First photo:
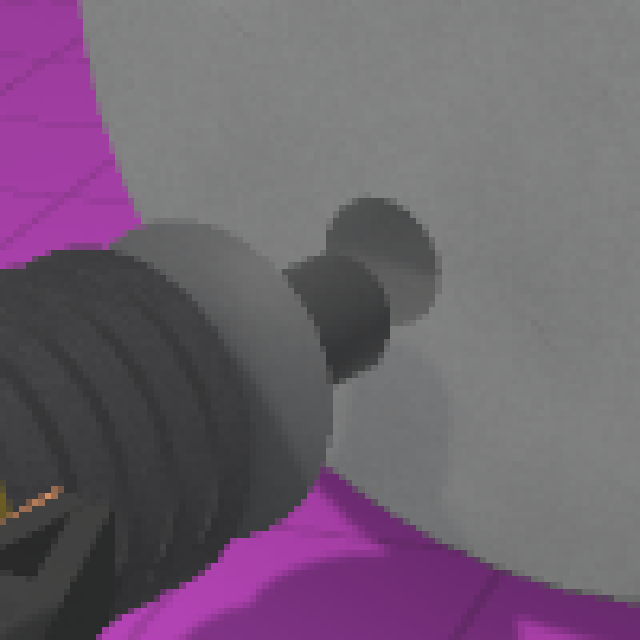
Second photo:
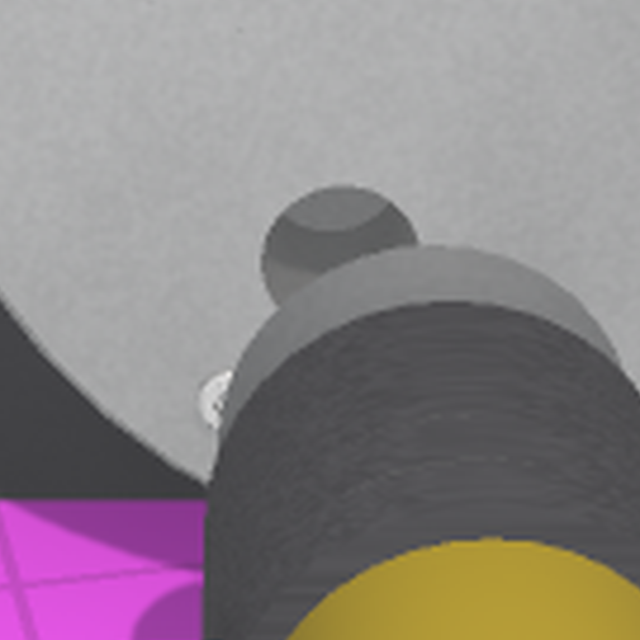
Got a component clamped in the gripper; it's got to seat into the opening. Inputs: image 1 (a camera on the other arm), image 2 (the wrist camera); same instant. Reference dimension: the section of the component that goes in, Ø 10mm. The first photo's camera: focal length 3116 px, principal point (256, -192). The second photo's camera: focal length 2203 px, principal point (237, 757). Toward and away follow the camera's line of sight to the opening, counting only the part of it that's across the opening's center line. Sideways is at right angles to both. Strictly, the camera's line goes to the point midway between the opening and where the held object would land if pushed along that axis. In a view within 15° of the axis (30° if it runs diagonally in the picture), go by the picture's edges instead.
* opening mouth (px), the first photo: (381, 261)
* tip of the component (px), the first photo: (341, 312)
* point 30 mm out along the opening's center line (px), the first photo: (175, 383)
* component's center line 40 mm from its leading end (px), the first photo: (32, 455)
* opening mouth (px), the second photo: (341, 262)
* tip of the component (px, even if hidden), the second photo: (404, 329)
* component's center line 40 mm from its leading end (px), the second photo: (452, 597)
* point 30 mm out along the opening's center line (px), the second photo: (360, 457)
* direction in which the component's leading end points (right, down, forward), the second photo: [0.00, -0.51, 0.86]
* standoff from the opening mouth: 12.2 mm
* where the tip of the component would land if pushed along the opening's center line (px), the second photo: (393, 258)
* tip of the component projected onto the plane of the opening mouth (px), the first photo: (419, 265)
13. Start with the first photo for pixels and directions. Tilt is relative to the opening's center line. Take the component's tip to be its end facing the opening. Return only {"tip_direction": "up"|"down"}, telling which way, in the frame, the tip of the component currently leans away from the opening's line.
{"tip_direction": "down"}
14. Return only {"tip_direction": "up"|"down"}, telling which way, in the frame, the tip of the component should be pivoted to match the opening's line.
{"tip_direction": "up"}
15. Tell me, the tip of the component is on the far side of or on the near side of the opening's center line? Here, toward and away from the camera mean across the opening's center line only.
near side
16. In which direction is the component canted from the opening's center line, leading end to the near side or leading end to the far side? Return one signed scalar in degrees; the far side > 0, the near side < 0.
2
